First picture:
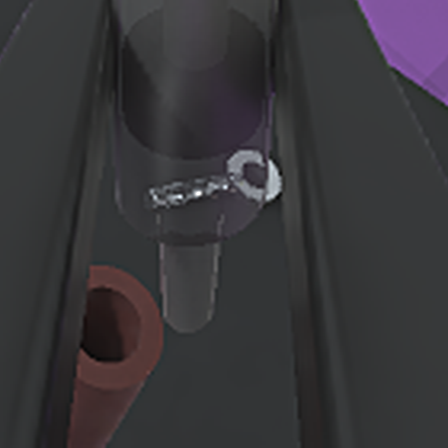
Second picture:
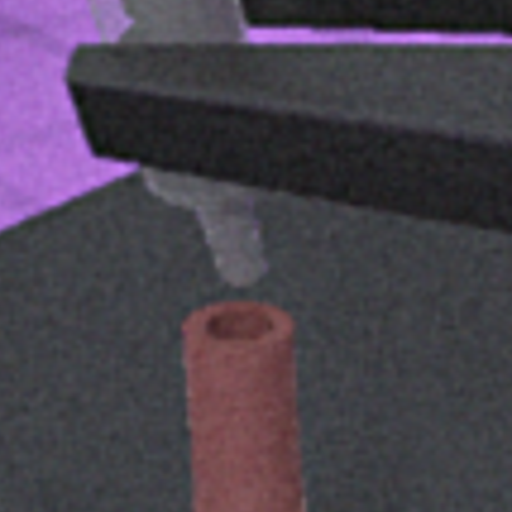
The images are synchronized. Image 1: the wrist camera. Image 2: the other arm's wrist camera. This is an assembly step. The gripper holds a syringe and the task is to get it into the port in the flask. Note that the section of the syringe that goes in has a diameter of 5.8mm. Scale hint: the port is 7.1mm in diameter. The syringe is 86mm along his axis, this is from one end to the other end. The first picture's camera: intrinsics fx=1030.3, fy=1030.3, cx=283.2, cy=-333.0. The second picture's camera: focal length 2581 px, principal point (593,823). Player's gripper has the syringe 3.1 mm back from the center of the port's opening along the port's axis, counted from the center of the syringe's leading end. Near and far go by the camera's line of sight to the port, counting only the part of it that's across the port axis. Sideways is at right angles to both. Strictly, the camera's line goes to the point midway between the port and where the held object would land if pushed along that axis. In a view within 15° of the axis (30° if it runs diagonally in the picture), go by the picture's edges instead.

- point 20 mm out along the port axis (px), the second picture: (226,141)
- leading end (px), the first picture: (188,310)

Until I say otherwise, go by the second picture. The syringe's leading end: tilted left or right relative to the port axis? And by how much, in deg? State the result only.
right, 9 deg

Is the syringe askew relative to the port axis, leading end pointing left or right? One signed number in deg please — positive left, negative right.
-9

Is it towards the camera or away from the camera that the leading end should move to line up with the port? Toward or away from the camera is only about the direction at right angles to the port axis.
towards

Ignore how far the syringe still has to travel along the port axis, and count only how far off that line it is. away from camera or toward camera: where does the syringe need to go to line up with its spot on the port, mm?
toward camera, 6.9 mm

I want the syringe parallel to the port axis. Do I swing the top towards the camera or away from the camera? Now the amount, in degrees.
away, 20 deg

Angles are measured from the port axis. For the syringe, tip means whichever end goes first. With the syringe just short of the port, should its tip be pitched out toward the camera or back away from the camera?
Out toward the camera
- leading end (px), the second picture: (242,269)
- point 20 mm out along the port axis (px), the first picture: (190,178)
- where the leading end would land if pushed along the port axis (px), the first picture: (175,330)
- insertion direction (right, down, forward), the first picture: [-0.42, 0.84, 0.33]
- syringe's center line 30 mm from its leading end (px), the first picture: (195,49)
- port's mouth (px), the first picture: (106,324)
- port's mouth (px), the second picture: (238,325)
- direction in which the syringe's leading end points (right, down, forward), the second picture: [0.09, 0.53, 0.84]
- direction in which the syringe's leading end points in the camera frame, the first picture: [-0.05, 0.94, 0.33]
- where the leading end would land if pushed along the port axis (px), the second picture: (244,296)
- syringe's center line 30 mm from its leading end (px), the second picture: (177,47)
